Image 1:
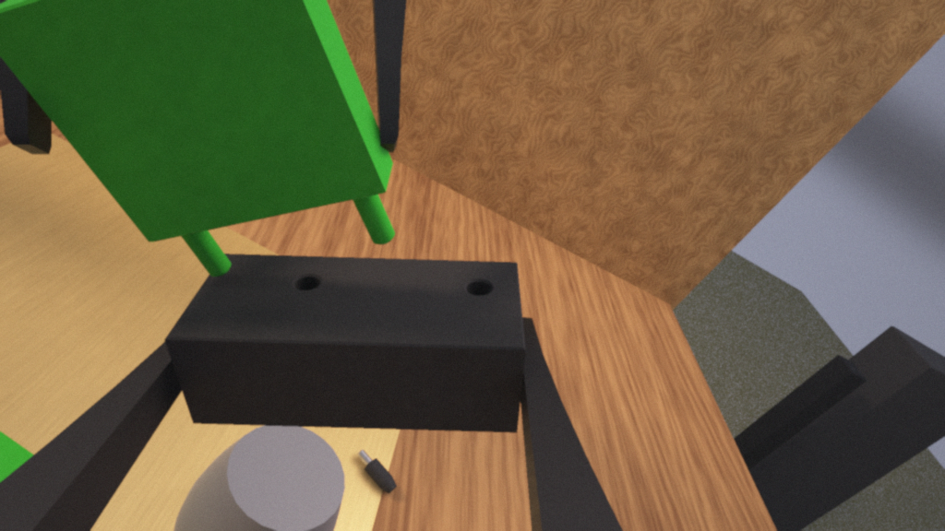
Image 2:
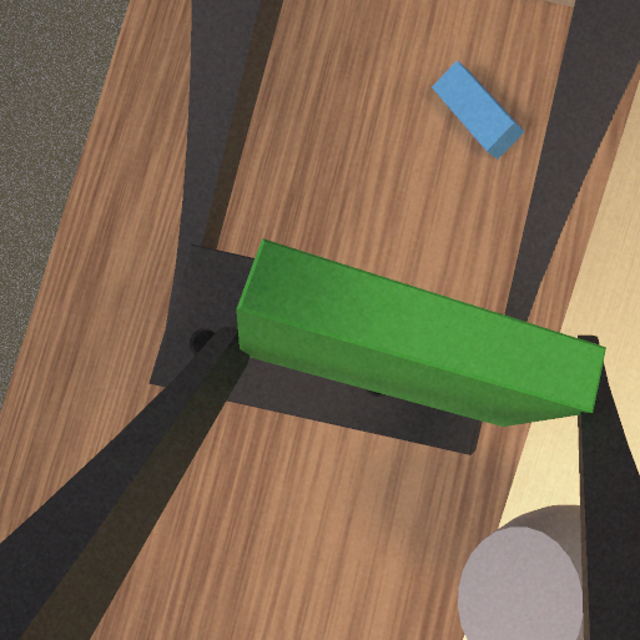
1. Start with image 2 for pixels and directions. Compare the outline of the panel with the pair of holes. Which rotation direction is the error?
Clockwise
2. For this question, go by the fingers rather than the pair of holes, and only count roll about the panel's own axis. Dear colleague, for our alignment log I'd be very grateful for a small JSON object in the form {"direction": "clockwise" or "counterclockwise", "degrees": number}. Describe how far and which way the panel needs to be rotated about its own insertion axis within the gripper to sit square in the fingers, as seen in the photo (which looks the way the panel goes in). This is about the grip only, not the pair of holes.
{"direction": "counterclockwise", "degrees": 12}
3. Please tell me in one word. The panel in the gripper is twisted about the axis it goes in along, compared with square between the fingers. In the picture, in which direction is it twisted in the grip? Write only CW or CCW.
CW
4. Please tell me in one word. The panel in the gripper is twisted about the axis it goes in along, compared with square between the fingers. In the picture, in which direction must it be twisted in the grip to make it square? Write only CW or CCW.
CCW
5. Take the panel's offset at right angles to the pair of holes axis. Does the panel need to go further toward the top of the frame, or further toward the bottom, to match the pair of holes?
Further toward the top
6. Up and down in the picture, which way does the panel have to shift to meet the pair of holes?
Up
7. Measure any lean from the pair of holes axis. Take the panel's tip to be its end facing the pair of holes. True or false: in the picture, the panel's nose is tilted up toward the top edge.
False
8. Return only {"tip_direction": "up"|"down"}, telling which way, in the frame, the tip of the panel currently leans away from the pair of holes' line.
{"tip_direction": "down"}
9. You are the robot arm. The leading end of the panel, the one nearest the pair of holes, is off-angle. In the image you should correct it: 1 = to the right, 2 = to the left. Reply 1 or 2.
1
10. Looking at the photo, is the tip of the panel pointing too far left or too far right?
It's pointing too far left.
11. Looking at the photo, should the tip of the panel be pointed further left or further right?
It should be pointed further right.
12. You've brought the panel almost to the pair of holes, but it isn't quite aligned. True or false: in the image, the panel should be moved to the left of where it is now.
True
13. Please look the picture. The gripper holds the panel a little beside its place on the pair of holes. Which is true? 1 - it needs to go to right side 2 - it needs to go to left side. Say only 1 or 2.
2
